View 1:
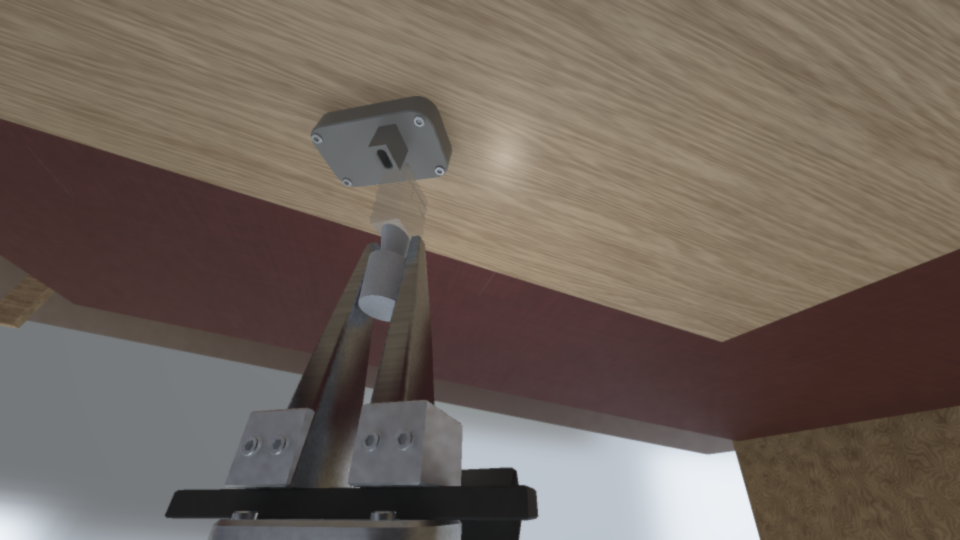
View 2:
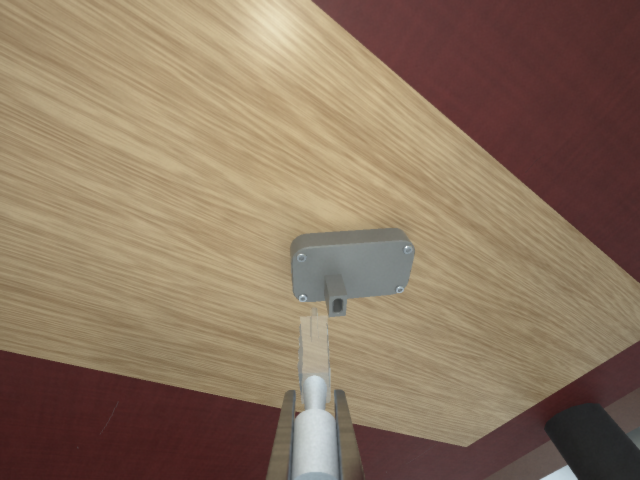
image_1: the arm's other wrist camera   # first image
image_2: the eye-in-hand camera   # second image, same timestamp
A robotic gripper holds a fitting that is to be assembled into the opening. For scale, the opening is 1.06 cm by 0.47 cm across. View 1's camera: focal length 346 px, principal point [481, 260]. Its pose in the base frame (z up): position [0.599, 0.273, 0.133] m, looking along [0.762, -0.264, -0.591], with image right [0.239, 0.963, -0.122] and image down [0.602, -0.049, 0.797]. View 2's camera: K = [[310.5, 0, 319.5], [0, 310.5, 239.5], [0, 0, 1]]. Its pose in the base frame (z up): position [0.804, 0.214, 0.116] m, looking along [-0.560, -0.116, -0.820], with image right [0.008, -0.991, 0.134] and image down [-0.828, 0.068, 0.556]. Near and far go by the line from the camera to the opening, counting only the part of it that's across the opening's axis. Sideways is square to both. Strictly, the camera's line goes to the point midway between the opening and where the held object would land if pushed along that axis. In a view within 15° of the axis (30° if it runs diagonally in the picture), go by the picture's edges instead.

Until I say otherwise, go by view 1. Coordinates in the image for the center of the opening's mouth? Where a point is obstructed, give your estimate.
[384, 159]
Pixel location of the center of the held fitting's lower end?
[408, 170]
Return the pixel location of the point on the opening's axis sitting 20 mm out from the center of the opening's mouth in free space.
[371, 187]
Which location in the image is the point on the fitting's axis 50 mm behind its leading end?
[392, 257]
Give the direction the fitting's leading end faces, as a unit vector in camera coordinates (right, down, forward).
[0.00, -0.81, 0.58]
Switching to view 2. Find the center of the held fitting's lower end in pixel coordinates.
[314, 313]
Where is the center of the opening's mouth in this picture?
[337, 306]
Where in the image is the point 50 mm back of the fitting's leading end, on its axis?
[315, 414]
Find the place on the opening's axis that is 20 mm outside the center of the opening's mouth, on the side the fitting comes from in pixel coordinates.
[345, 337]
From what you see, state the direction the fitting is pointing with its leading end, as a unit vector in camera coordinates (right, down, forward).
[-0.02, -0.52, 0.85]
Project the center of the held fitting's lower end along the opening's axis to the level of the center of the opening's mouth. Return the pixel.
[312, 304]
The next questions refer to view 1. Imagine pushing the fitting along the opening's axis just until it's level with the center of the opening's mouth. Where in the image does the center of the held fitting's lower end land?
[412, 161]
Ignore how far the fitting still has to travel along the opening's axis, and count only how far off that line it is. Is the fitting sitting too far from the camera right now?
No
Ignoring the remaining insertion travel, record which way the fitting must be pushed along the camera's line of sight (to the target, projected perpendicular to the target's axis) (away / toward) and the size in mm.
Away, 7 mm
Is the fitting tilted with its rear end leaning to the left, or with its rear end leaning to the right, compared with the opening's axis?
right
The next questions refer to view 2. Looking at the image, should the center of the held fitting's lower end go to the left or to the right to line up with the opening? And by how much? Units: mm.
right, 13 mm
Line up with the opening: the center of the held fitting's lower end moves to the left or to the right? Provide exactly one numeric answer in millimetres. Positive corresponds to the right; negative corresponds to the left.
13
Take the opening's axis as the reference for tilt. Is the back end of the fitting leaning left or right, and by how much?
Left, 6°
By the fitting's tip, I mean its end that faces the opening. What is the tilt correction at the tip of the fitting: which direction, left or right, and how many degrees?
Left, 6°
